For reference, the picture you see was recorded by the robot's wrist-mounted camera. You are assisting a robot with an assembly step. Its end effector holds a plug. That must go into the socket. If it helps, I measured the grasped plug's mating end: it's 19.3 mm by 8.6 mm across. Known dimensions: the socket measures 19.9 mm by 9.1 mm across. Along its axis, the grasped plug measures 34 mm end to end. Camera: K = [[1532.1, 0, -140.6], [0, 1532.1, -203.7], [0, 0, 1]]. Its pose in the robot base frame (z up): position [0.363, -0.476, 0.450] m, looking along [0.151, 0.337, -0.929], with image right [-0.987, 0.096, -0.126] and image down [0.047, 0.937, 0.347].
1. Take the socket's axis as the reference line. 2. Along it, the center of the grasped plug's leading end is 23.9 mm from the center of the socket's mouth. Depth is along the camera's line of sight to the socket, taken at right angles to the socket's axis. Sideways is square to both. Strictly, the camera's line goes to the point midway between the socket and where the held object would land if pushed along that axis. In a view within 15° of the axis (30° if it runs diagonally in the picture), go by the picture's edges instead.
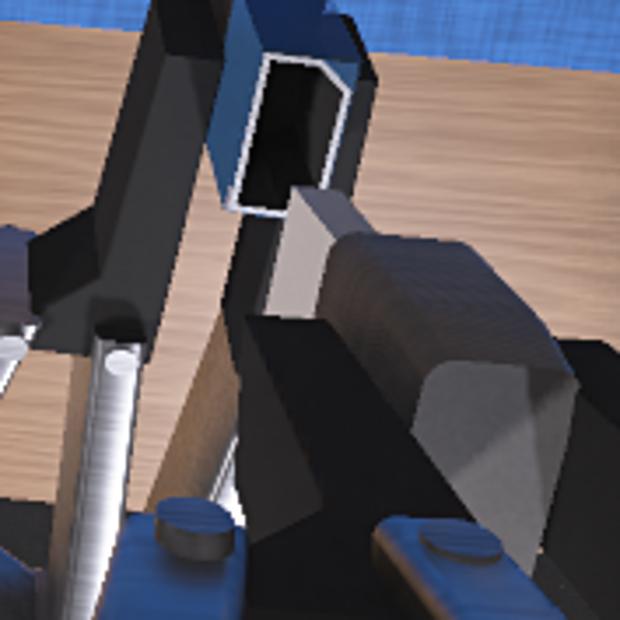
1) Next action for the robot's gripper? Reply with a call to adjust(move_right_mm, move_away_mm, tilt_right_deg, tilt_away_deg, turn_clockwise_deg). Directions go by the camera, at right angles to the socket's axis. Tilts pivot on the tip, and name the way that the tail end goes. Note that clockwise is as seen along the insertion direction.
adjust(2.7, 0.0, -11, 4, -2)
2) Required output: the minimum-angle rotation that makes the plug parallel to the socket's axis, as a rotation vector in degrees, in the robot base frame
[-7, 10, 0]
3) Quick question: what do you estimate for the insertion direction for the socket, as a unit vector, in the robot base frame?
[0.06, 0.00, -1.00]
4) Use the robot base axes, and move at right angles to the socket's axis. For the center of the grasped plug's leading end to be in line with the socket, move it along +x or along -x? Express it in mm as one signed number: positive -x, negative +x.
2.6
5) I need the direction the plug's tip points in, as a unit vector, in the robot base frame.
[0.23, 0.12, -0.97]
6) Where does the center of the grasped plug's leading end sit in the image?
[312, 275]
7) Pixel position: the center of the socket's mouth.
[291, 138]
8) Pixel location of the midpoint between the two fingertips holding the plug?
[419, 416]
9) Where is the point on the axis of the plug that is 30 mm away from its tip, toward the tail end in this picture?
[450, 464]
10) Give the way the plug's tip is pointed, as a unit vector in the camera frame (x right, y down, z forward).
[-0.09, -0.22, 0.97]
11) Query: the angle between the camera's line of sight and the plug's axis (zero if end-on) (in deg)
36 deg
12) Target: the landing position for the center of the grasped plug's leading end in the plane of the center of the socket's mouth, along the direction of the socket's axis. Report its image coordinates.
[269, 144]
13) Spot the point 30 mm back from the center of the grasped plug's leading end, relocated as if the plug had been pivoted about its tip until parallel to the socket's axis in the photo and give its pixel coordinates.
[388, 504]
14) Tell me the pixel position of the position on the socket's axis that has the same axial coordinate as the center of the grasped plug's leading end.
[338, 269]
